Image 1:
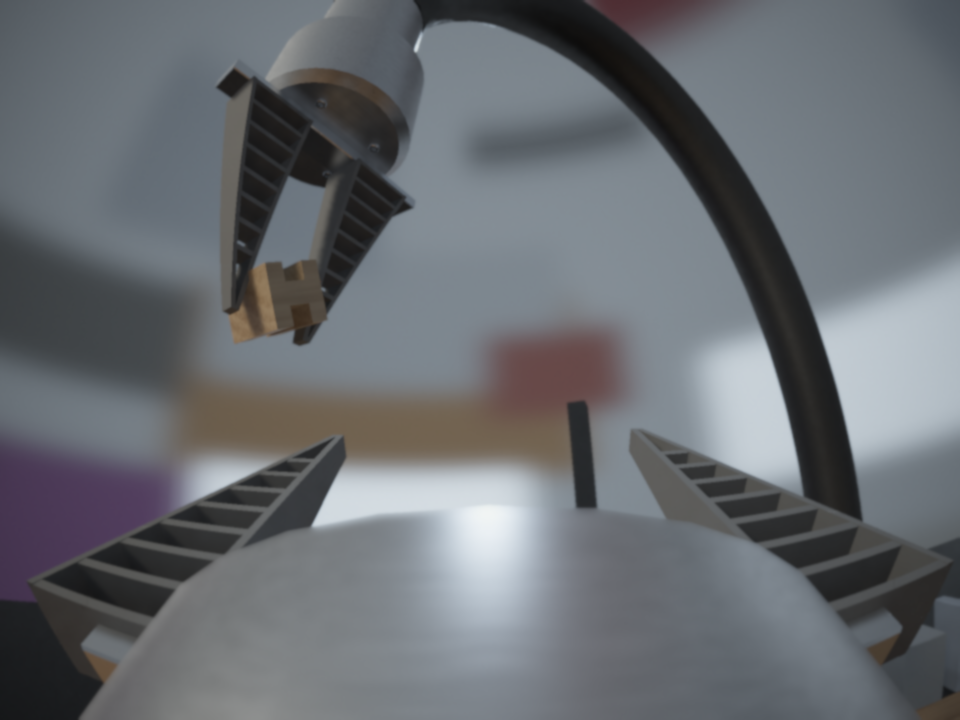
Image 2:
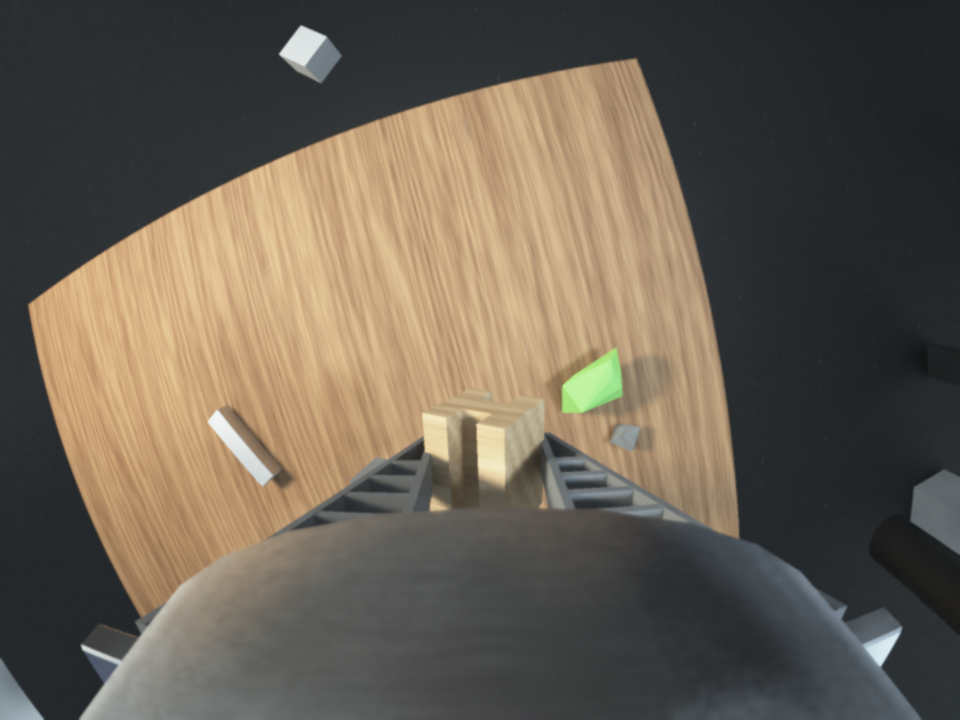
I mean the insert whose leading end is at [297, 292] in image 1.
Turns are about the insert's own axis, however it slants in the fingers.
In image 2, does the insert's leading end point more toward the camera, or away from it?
away

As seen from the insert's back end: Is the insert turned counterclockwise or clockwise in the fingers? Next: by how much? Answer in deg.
clockwise, 30.1°

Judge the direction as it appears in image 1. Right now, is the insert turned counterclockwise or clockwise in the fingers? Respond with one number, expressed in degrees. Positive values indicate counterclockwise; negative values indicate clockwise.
+30.1

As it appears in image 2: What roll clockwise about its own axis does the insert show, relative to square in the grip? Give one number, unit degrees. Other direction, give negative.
+30.1
